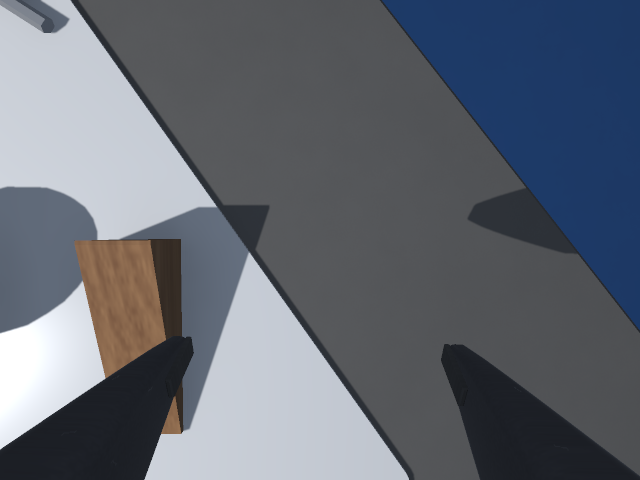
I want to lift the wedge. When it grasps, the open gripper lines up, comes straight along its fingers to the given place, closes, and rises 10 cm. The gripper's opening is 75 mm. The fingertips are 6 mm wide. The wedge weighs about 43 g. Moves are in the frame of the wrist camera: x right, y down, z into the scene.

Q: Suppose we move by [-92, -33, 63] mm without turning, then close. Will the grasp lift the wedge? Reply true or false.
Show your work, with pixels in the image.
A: Open fingertips: [41, 235] and [201, 240]
Their height above the table: 29 mm
Way in: clear.
The fingers overlap it by 9 mm from their tips.
Width at the pads: 33 mm
Once gripped, the pads press on it head-on.
Weight: about 43 g
Center of mass: [139, 313]
The pads can hold that.
Answer: true

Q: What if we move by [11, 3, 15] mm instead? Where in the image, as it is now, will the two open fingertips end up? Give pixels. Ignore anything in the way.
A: [241, 342] and [461, 348]

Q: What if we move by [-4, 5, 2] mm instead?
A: [182, 359] and [427, 366]

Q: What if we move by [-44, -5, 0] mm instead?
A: [47, 329] and [296, 336]

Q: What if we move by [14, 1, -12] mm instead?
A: [228, 359] and [507, 367]

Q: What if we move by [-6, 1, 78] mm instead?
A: [232, 304] and [380, 308]

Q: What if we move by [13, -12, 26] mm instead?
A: [253, 292] and [455, 298]

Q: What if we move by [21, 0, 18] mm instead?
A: [270, 330] and [485, 336]

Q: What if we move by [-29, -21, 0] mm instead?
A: [96, 274] and [345, 281]
